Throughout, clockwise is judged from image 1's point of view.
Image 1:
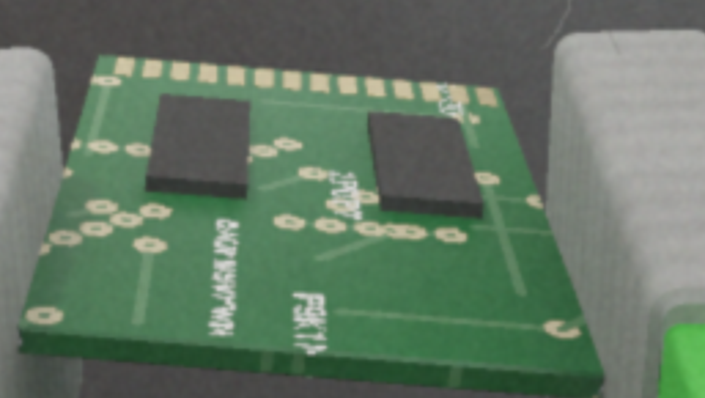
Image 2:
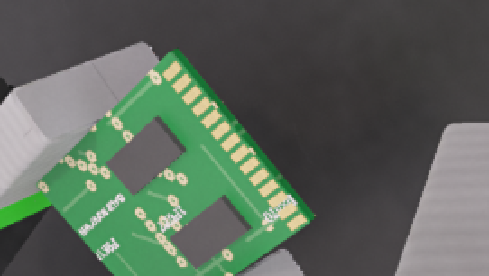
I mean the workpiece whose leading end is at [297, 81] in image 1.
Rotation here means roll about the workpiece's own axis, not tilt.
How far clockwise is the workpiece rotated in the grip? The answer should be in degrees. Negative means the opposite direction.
+6.9
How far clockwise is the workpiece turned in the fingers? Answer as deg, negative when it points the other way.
+6.9
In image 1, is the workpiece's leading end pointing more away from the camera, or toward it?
away
